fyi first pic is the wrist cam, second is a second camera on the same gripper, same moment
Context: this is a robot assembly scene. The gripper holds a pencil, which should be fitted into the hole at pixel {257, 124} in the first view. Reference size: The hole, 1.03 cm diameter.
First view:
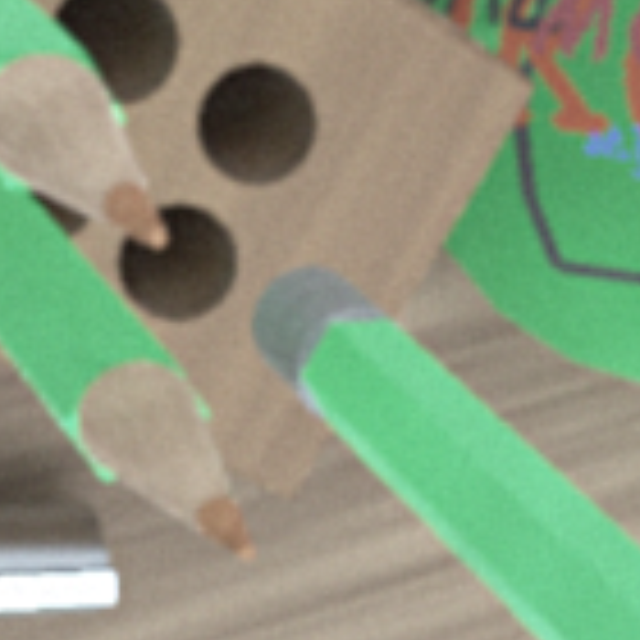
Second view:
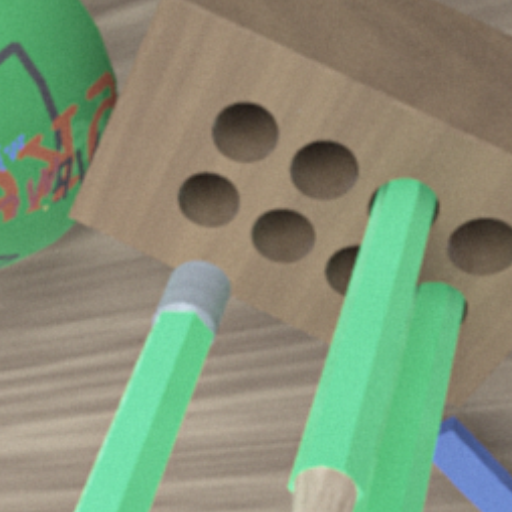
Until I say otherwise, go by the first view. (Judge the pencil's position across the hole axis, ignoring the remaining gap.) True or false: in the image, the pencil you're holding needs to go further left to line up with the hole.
False
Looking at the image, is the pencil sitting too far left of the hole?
Yes
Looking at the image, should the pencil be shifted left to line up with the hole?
No
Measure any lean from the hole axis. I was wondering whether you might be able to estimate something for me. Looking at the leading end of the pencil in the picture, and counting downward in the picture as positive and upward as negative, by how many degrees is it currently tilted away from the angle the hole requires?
+2°
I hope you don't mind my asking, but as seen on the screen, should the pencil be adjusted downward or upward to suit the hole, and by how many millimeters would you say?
Upward, 4 mm
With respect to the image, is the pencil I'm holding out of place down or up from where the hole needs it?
down
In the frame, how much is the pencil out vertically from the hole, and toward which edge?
4 mm, toward the bottom edge
